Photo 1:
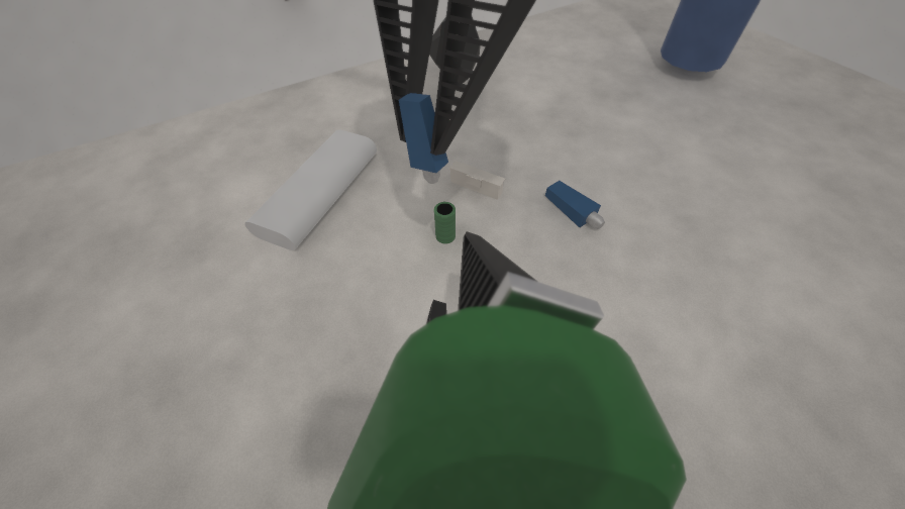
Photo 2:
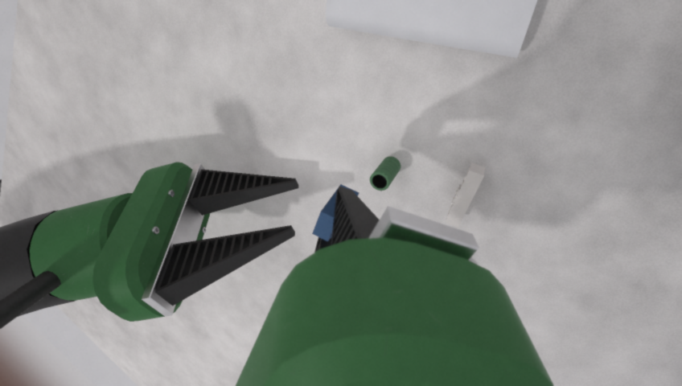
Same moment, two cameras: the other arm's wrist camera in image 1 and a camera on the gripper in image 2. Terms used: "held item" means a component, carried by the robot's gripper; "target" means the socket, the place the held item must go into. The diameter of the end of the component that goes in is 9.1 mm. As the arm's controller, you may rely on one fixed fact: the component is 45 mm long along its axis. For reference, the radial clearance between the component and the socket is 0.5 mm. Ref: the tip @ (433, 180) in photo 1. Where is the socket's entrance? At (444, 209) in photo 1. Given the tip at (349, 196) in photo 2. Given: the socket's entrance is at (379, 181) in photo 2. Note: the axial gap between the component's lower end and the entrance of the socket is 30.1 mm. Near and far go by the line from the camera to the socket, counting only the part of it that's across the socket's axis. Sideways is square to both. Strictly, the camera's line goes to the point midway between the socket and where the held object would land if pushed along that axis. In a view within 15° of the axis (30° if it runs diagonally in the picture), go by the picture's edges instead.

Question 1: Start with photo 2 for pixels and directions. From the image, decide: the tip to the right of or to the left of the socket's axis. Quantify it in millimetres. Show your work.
Tip at (349, 196), socket at (379, 181)
Gap along the axis ≈ 30.1 mm
Pushed straight in, it lands at (367, 174)
Its miss has a component of 14.1 px to the left
Scale that way ≈ 1.57 px/mm
Offset = 14.1 / 1.57 = 9.0 mm
=> Left, 9.0 mm

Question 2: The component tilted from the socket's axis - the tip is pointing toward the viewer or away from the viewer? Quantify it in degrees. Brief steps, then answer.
If it were straight, the component would be seen about 37° from end-on
It's seen about 23° from end-on
Its back end leans 37 - 23 = 14° toward the viewer, so its tip points away from the viewer
=> Away, 14 degrees
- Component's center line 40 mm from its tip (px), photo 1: (416, 108)
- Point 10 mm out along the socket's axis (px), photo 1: (444, 197)
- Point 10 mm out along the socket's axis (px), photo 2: (374, 188)
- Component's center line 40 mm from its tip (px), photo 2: (327, 222)
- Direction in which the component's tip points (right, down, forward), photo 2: [0.29, -0.29, 0.91]
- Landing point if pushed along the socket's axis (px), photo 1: (435, 217)

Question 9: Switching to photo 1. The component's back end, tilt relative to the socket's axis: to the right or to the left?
Left

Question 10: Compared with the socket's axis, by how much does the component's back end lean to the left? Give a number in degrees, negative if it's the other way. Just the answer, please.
+8
